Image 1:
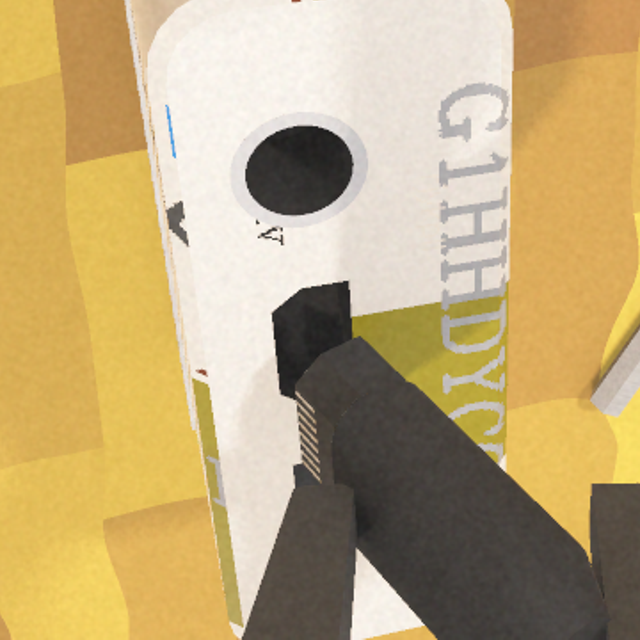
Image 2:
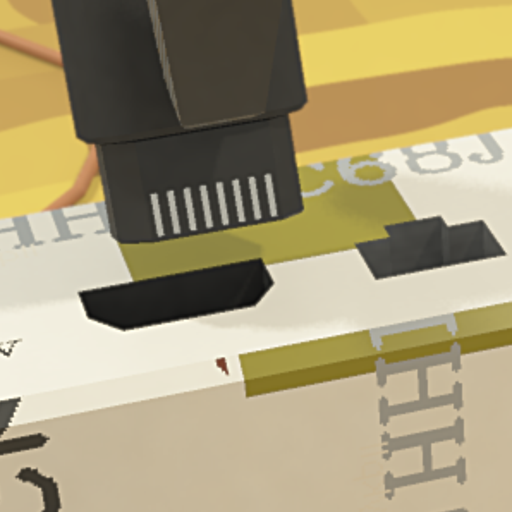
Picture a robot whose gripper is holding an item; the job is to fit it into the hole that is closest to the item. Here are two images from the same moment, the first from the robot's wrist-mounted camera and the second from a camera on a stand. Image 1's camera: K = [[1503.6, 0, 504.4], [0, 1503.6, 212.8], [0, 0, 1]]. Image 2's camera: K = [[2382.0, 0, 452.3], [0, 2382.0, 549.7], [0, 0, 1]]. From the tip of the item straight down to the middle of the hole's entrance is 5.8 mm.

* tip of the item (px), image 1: (330, 408)
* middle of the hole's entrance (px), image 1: (314, 347)
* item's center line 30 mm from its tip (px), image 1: (507, 594)
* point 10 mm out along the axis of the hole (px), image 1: (332, 412)
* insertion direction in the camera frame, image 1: [-0.27, -0.57, 0.77]
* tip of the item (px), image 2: (211, 227)
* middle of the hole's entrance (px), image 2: (179, 296)
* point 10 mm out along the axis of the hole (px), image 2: (166, 192)
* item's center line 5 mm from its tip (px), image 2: (201, 169)
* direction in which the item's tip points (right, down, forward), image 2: [0.14, 0.96, 0.26]
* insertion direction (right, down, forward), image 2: [0.04, 0.81, 0.59]
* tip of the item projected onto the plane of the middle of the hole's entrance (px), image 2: (217, 287)
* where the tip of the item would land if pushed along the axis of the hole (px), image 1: (320, 371)
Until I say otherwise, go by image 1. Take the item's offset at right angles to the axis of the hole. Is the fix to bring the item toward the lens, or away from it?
Toward the lens, 3.5 mm.
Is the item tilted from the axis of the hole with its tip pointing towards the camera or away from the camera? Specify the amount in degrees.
towards, 3.5°
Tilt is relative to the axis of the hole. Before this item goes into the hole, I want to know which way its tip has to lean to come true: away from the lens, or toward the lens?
Away from the lens
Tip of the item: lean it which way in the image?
Right
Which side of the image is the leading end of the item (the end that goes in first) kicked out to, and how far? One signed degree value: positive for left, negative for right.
21.4°
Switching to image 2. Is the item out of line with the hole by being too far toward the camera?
No
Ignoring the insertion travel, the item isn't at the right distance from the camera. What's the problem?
It's too far from the camera.
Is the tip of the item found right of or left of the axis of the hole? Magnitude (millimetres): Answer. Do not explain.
right, 3.3 mm
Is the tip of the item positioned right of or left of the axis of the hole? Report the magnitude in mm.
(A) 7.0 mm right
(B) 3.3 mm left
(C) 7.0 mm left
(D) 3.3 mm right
D
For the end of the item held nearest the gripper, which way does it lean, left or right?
left
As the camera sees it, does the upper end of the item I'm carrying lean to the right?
No
